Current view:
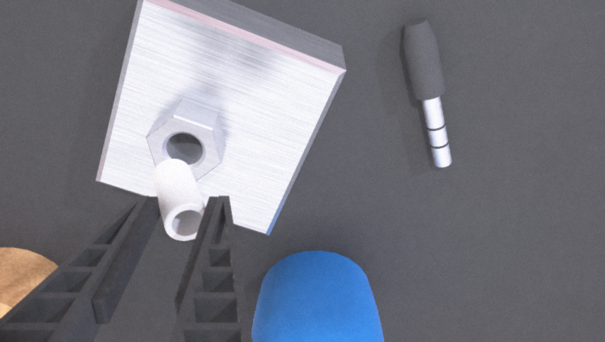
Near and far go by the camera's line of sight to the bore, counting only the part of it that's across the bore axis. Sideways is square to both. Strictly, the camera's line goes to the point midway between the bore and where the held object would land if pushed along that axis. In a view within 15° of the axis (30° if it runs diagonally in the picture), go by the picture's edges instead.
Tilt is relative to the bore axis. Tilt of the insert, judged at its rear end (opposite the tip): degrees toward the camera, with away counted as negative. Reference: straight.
10°
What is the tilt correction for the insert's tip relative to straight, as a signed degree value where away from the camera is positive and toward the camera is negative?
-10°
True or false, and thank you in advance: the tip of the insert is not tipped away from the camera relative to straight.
False
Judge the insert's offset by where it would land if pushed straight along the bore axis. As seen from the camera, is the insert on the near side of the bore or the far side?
near
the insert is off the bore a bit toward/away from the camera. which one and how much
toward, 2 mm
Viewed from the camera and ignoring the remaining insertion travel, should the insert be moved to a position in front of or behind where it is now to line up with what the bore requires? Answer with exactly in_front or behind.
behind
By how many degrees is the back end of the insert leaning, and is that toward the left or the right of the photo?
19°, toward the right.
